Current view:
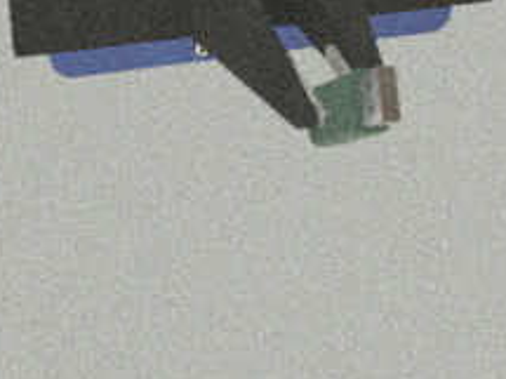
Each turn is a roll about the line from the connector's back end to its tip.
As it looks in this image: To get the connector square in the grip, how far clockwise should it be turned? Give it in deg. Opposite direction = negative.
-4

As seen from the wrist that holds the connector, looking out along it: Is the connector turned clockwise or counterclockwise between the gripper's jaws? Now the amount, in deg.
Counterclockwise, 4°
